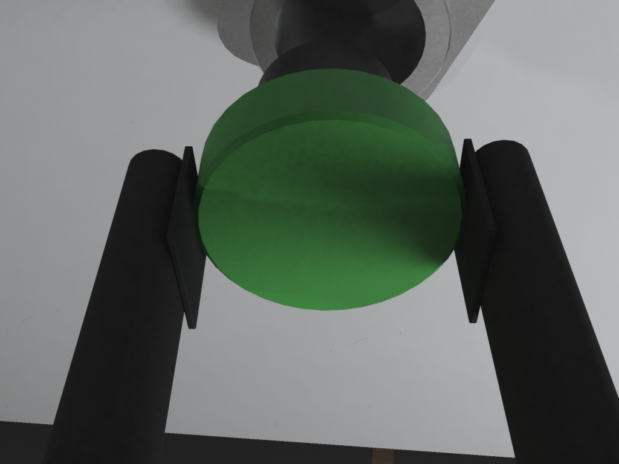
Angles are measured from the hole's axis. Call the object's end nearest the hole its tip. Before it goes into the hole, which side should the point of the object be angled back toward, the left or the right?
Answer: It should be angled back toward the right.
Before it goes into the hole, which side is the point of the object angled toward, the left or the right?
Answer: It's angled toward the left.
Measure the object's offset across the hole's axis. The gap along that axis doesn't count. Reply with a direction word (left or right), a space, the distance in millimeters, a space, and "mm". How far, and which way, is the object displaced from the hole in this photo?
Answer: left 3.8 mm
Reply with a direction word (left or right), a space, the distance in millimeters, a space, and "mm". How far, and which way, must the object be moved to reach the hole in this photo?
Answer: right 3.8 mm
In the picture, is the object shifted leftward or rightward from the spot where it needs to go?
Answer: It's shifted leftward.
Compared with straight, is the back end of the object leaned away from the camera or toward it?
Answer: Toward the camera
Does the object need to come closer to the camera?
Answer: Yes.
